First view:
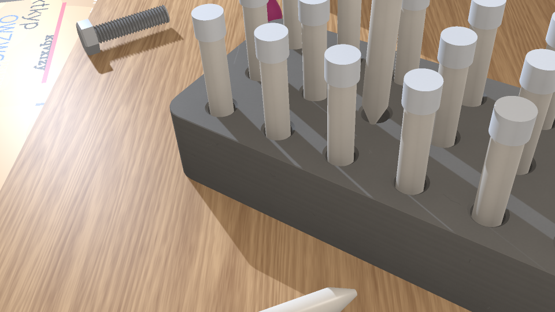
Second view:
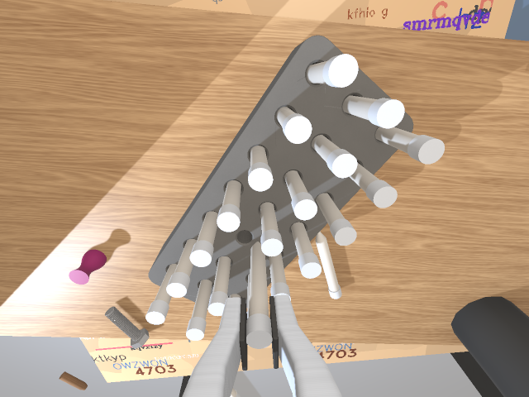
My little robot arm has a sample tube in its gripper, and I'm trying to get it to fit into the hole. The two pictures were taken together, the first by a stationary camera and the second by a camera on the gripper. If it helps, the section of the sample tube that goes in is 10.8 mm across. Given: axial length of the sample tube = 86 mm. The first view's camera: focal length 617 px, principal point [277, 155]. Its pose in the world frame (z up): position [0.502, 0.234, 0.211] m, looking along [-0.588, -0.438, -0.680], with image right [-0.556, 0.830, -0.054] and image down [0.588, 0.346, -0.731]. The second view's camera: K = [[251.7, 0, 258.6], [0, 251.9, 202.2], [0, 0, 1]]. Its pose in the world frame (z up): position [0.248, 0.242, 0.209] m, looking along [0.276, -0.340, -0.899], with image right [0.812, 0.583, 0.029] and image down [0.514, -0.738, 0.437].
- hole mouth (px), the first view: [375, 112]
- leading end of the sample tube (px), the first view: [372, 122]
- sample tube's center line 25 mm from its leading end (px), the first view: [378, 72]
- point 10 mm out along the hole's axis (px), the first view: [376, 94]
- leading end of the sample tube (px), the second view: [257, 242]
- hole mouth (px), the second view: [244, 237]
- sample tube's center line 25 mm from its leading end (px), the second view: [258, 262]
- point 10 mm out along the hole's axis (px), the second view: [244, 245]
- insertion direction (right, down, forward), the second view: [-0.03, -0.44, 0.90]
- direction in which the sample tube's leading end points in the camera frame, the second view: [-0.01, -0.40, 0.92]
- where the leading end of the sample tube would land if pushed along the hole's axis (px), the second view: [257, 240]
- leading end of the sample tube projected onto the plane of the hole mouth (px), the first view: [372, 128]
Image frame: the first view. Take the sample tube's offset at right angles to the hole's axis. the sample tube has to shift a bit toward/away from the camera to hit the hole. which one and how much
away, 10.7 mm
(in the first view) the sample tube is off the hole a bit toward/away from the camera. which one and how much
toward, 10.7 mm
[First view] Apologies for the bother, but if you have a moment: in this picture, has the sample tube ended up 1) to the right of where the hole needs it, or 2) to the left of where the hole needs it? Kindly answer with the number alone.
2
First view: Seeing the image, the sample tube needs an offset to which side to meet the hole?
The right
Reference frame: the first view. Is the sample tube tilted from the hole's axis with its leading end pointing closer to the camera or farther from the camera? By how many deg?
1.4° closer
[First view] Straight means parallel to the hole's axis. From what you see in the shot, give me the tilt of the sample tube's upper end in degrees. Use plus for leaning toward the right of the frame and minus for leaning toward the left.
2.2°
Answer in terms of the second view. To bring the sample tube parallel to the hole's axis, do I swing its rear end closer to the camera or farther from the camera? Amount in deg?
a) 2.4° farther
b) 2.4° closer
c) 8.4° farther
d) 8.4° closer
a
